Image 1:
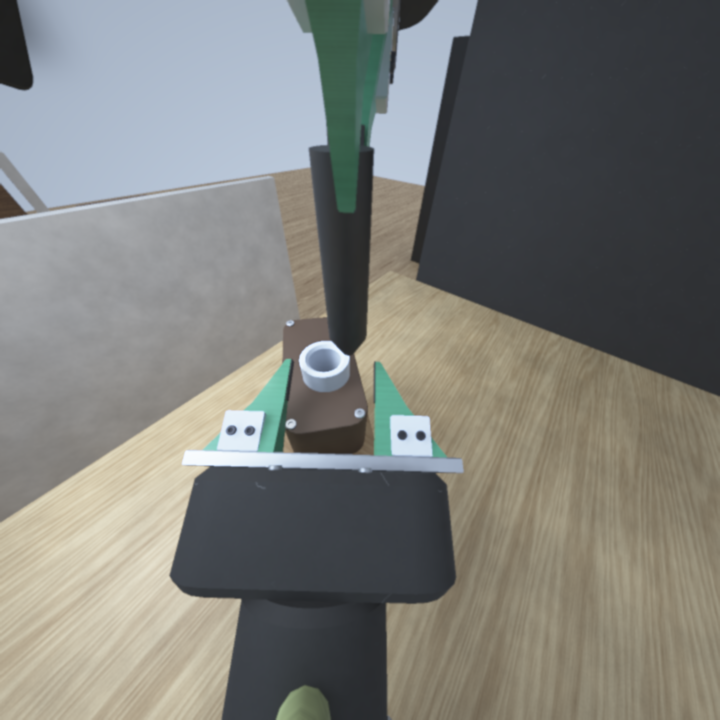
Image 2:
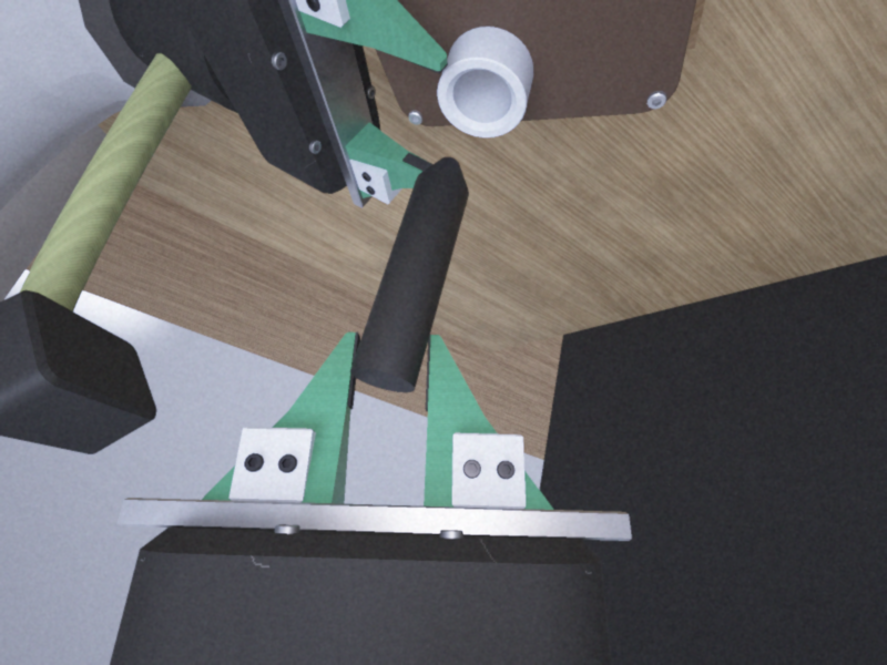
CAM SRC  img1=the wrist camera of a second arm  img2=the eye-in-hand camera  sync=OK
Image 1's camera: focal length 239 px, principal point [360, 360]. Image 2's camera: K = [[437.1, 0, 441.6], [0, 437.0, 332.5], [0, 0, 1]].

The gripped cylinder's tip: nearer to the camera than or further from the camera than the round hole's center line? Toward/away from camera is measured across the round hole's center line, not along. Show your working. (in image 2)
Image 2: tip at [449, 164], round hole at [480, 101]
Image 1: tip at [348, 350], round hole at [324, 357]
Let g be the gap along the axis, d the offset away from image 2's camera, and s the offset to the right in image 2
s ≈ -3.9 mm
In image 2 it looks 20.7 mm out along the axis: 0.65 g + 0.76 d + 0.01 s = 20.7
In image 1 it looks 2.2 mm out along the axis: 0.69 g - 0.31 d + 0.65 s = 2.2
Solving: g = 13.8 mm, d = 15.5 mm
Answer: Further
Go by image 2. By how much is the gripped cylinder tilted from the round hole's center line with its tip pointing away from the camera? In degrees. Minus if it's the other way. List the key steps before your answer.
Tip at [449, 164]
50 mm back along its center line: [410, 291]
If it were straight, that would be at [410, 293]
The difference has a component of 1.7 px nearer to the camera
At about 1.44 px/mm, that's 1.7 / 1.44 = 1.2 mm
Its back end leans asin(1.2 / 50) = 1° that way, so its tip points further from the camera
Answer: 1
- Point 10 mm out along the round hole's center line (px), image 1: [323, 344]
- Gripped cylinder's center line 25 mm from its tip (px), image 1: [347, 309]
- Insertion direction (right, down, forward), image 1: [-0.03, 0.68, 0.73]
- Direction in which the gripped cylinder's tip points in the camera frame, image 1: [-0.01, 0.68, 0.73]
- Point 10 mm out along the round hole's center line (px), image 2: [474, 125]
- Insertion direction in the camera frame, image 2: [0.24, -0.90, 0.36]
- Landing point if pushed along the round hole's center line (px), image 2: [458, 134]
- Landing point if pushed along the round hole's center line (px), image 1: [348, 368]
